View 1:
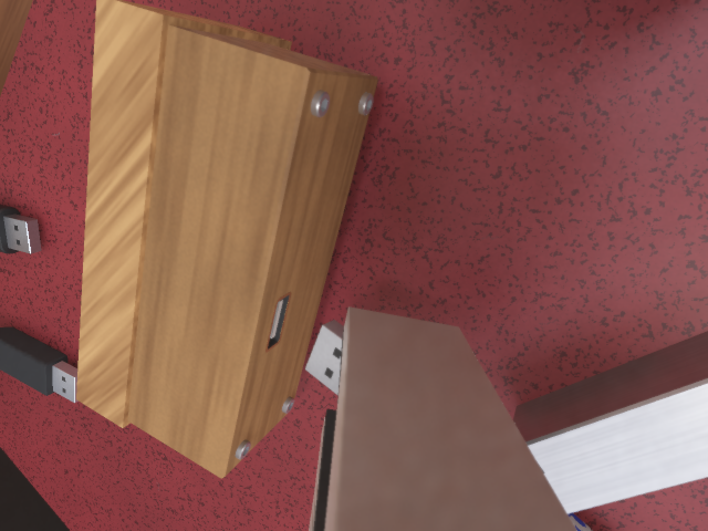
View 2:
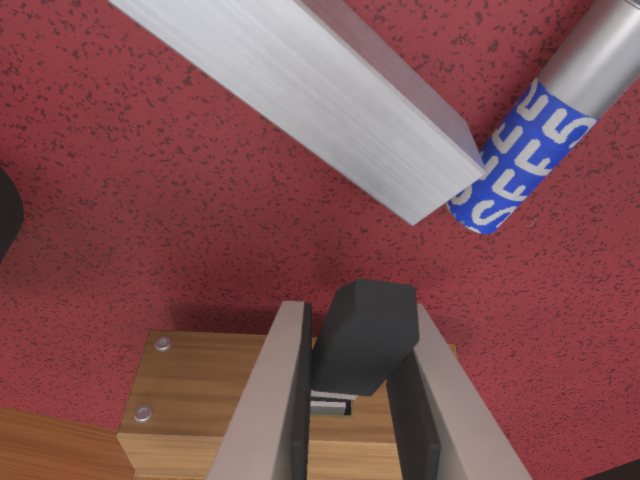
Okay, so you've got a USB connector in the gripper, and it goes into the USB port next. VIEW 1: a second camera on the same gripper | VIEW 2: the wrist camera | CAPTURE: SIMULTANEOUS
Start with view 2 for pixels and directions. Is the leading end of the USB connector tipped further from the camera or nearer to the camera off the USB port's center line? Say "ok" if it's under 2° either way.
Further

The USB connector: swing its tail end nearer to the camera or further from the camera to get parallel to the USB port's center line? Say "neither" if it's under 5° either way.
Further

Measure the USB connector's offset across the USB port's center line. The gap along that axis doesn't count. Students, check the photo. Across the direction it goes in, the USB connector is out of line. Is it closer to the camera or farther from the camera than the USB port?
Closer

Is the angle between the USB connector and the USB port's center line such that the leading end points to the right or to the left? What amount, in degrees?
7° left
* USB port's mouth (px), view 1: (278, 322)
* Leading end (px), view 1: (319, 344)
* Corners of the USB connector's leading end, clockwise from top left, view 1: (321, 324), (334, 318), (316, 362), (304, 369)
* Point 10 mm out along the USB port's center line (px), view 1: (317, 341)
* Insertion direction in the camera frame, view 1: [-0.88, -0.38, 0.29]
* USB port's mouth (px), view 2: (328, 406)
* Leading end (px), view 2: (331, 389)
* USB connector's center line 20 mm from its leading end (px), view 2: (349, 360)
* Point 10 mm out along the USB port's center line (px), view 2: (331, 387)
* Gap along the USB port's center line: 0.0108 m
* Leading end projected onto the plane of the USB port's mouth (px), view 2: (328, 408)
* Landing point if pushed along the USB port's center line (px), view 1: (276, 323)

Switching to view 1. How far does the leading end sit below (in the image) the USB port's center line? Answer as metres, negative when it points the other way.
0.0004

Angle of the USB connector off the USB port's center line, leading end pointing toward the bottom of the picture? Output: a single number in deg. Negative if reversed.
-10

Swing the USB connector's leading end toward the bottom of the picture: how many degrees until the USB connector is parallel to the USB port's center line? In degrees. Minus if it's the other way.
10
